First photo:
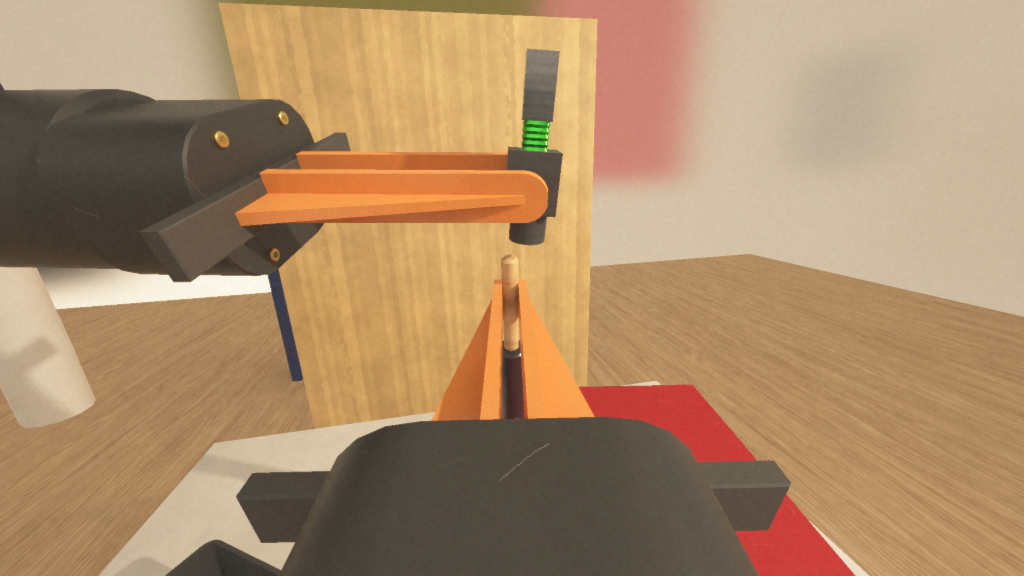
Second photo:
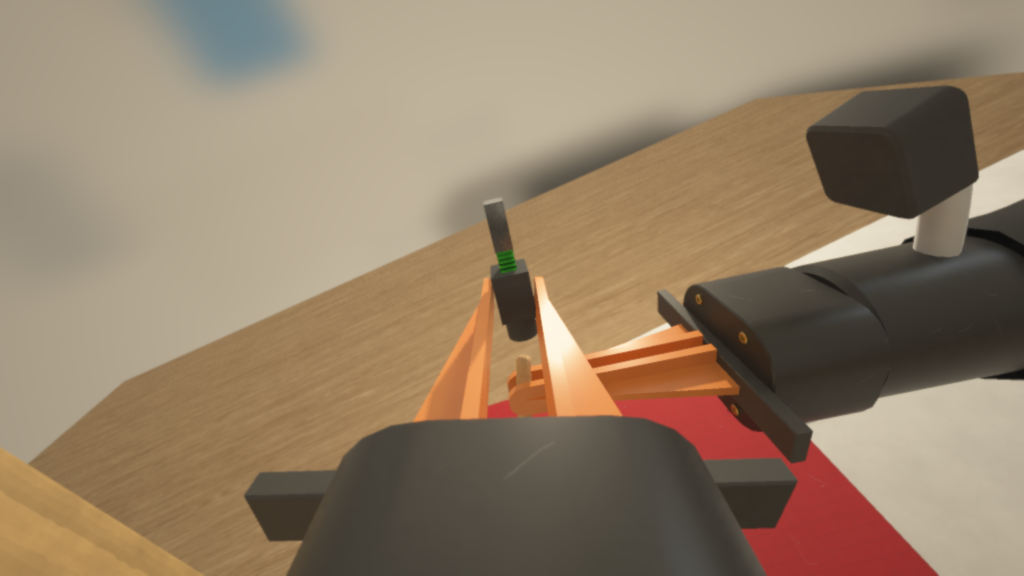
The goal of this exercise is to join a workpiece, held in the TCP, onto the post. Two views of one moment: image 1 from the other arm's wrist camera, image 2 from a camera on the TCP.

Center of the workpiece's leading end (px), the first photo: (526, 239)
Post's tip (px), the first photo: (509, 257)
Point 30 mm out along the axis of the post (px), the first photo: (508, 185)
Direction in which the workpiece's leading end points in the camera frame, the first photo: [-0.06, 0.90, 0.43]
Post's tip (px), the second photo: (523, 357)
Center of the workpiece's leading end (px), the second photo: (523, 334)
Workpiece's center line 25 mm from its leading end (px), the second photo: (512, 285)
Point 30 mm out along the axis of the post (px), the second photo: (522, 300)
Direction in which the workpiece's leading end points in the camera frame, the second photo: [0.21, 0.90, 0.37]
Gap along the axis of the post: 8.4 mm
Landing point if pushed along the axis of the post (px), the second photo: (523, 348)
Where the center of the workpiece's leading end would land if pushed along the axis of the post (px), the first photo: (526, 258)

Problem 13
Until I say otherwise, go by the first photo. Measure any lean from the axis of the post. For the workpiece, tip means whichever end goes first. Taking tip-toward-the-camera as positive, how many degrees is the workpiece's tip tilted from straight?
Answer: 10 degrees

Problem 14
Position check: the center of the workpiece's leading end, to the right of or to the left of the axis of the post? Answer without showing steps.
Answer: Right

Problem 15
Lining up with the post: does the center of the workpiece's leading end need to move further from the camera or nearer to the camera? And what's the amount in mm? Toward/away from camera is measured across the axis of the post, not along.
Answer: 0.7 mm further

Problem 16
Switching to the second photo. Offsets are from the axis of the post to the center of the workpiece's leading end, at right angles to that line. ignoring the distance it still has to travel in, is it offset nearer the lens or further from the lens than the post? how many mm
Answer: further from the lens, 6.9 mm
